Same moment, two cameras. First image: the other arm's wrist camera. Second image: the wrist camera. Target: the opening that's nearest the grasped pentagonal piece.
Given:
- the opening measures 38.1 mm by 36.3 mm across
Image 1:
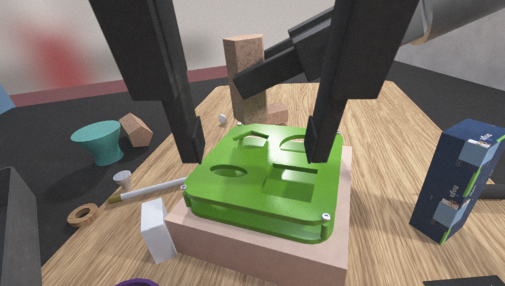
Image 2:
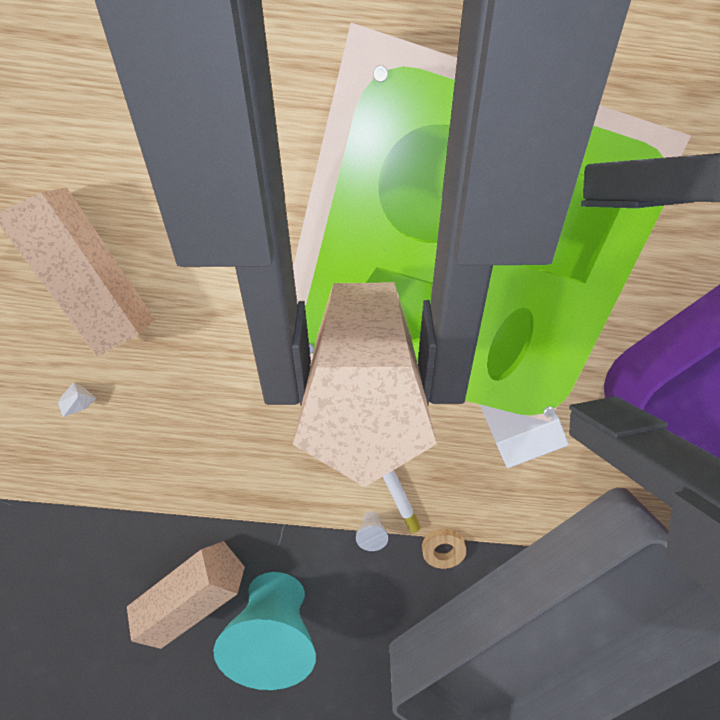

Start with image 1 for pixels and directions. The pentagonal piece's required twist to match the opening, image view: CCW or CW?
CW
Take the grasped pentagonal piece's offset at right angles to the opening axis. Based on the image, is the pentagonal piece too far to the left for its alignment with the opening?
No
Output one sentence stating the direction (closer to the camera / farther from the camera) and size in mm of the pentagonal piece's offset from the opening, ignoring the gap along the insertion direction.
The pentagonal piece is 11.9 mm farther from the camera.
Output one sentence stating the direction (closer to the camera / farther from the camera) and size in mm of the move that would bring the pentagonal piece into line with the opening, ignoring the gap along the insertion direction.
Move it 11.9 mm closer to the camera.
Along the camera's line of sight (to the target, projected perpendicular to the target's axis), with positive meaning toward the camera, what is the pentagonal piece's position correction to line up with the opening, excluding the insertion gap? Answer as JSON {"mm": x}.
{"mm": 11.9}
